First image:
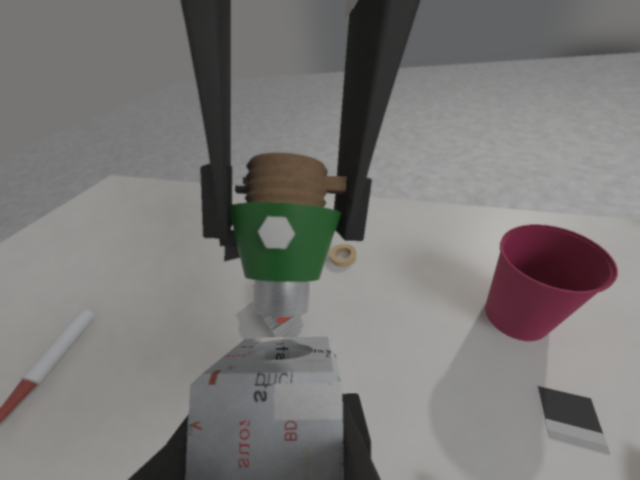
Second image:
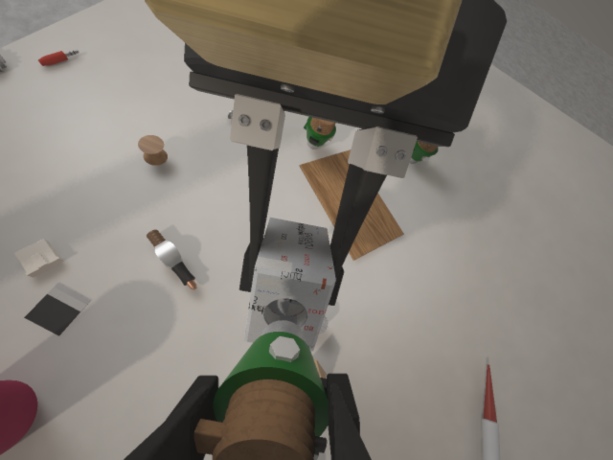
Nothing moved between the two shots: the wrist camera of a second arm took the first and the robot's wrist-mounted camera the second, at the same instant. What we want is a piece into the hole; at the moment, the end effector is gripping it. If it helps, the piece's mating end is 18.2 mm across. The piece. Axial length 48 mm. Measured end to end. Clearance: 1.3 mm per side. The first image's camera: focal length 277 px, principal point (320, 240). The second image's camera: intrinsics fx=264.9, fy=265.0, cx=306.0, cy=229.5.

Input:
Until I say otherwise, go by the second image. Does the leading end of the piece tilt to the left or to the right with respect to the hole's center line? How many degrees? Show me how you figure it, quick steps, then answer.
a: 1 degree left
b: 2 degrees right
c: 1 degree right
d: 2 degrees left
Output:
Leading end at (283, 337)
30 mm back along its center line: (273, 404)
If it were straight, that would be at (276, 411)
The difference has a component of 4.2 px to the left
At about 3.12 px/mm, that's 4.2 / 3.12 = 1.3 mm
Its rear end leans asin(1.3 / 30) = 2° that way, so its leading end points to the right
Final answer: b
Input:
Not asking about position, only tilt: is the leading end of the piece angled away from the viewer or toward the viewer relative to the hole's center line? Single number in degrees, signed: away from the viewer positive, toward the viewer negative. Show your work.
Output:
If it were straight, the piece would be seen about 48° from end-on
It's seen about 42° from end-on
Its rear end leans 48 - 42 = 6° toward the viewer, so its leading end points away from the viewer
Final answer: 6
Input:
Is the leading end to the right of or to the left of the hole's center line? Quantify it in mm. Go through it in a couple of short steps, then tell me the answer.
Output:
Leading end at (283, 337), hole at (285, 315)
Gap along the axis ≈ 12.6 mm
Pushed straight in, it lands at (285, 315)
Its miss has a component of 0.0 px to the left
Scale that way ≈ 2.14 px/mm
Offset = 0.0 / 2.14 = 0.0 mm
Final answer: 0.0 mm
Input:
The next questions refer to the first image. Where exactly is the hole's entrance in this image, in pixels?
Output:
(280, 350)
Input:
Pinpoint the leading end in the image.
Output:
(281, 310)
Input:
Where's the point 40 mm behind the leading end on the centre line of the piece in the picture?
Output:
(286, 189)
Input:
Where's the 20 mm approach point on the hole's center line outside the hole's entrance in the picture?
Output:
(281, 287)
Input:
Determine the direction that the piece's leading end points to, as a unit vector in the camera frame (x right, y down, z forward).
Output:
[-0.04, 1.00, -0.04]
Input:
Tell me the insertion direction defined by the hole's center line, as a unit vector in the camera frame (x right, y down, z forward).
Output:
[0.01, 0.99, -0.14]
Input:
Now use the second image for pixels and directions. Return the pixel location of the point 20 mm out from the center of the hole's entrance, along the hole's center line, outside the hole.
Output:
(282, 352)
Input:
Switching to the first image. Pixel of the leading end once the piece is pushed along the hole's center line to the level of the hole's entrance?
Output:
(281, 350)
